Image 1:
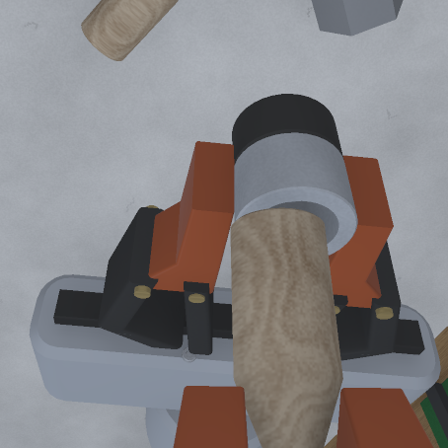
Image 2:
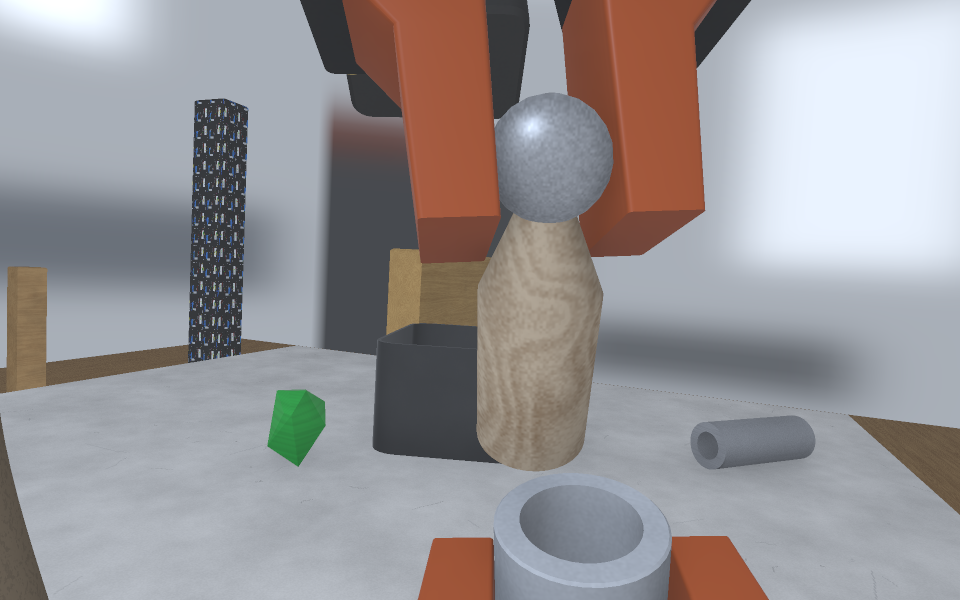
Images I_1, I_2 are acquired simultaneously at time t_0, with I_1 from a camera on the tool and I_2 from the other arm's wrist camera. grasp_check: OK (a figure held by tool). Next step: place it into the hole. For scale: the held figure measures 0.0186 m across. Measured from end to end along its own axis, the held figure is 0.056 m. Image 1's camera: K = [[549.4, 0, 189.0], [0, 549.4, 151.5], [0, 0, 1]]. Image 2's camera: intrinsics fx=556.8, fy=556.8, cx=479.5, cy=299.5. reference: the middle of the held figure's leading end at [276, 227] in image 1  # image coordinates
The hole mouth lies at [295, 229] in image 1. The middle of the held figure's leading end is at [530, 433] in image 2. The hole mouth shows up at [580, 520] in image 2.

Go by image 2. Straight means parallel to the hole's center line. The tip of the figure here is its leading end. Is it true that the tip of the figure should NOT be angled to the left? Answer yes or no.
yes
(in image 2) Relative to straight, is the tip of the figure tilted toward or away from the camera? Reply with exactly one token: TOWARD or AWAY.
AWAY
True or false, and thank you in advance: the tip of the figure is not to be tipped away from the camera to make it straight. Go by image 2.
True
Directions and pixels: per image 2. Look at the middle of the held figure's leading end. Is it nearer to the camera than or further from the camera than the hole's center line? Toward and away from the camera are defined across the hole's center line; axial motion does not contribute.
Further
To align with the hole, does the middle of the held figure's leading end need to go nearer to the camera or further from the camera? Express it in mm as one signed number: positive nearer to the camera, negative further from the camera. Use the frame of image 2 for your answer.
10.5
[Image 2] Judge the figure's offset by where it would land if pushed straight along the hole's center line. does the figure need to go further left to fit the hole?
no
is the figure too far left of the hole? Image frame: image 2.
yes
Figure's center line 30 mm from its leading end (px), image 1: [288, 389]
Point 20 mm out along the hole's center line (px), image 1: [305, 308]
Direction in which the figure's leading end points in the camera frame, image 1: [0.02, -0.85, 0.53]
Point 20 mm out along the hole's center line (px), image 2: [583, 403]
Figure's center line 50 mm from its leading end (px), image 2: [550, 142]
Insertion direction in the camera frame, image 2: [0.02, 0.97, 0.26]
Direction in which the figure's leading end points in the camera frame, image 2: [-0.01, 0.87, 0.49]
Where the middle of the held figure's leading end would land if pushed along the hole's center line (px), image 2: [530, 479]
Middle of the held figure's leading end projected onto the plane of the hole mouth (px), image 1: [273, 192]
